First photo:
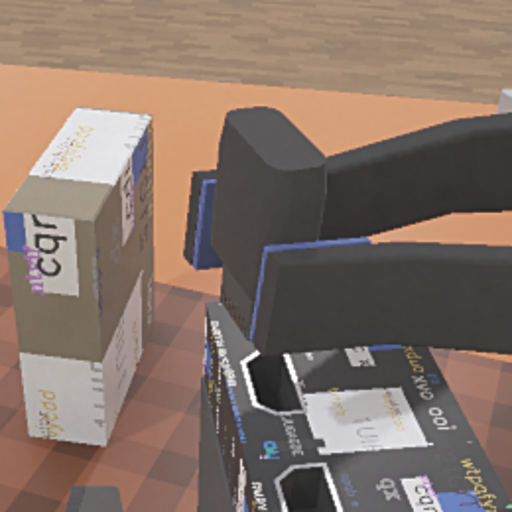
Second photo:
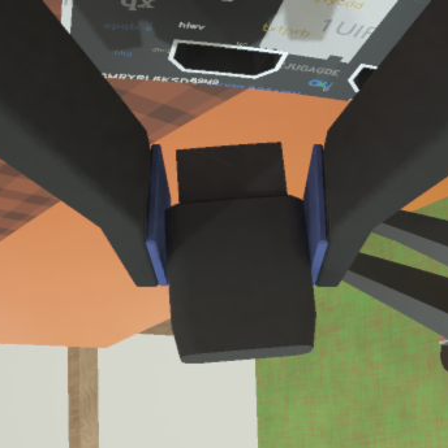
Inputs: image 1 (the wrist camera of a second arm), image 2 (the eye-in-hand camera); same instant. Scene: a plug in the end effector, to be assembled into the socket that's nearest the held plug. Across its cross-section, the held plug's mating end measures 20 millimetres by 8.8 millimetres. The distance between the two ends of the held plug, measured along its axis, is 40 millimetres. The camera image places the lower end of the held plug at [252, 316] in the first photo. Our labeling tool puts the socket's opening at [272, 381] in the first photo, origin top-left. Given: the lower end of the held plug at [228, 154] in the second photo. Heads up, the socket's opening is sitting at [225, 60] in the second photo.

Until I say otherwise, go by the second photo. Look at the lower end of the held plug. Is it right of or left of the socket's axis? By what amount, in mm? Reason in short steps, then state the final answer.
Tip at [228, 154], socket at [225, 60]
Gap along the axis ≈ 18.5 mm
Pushed straight in, it lands at [226, 75]
Its miss has a component of 0.1 px right
Scale that way ≈ 5.01 px/mm
Offset = 0.1 / 5.01 = 0.0 mm
Answer: 0.0 mm
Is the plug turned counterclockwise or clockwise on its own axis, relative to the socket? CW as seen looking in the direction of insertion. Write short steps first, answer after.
Across its tip, its midline runs from [177, 159] to [279, 151]
Matched to the socket, that would run from [177, 153] to [277, 156]
So it's rolled about 14° counterclockwise
Answer: Counterclockwise
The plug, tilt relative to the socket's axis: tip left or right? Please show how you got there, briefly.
Tip at [228, 154]
30 mm back along its center line: [242, 302]
If it were straight, that would be at [233, 303]
The difference has a component of 8.9 px right
At about 5.48 px/mm, that's 8.9 / 5.48 = 1.6 mm
Its back end leans asin(1.6 / 30) = 3° that way, so its tip points left
Answer: Left
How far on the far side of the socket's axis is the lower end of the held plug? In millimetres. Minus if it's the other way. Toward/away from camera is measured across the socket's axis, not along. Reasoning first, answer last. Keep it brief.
The second photo: tip at [228, 154], socket at [225, 60]
The first photo: tip at [252, 316], socket at [272, 381]
Let g be the gap along the axis, d the offset away from the second photo's camera, and s the offset to the right in the second photo
s ≈ 0.0 mm
In the second photo it looks 18.7 mm out along the axis: 0.84 g + 0.55 d = 18.7
In the first photo it looks -5.1 mm across the axis (right is positive): -0.88 d + 0.48 s = -5.1
Solving: g = 18.5 mm, d = 5.8 mm
Answer: +5.8
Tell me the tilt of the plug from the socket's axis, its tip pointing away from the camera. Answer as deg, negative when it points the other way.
+1
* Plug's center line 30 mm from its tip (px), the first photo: [268, 186]
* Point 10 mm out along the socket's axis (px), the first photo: [275, 344]
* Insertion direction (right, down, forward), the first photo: [-0.05, 0.78, 0.62]
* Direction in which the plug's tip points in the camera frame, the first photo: [-0.09, 0.75, 0.65]
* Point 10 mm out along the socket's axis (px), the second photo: [227, 102]
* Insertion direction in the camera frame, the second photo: [-0.03, -1.00, 0.09]
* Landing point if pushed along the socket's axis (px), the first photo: [247, 387]
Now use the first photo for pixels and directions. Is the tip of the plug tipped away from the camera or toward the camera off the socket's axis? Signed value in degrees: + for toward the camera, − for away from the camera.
-2
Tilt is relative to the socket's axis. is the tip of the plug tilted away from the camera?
yes
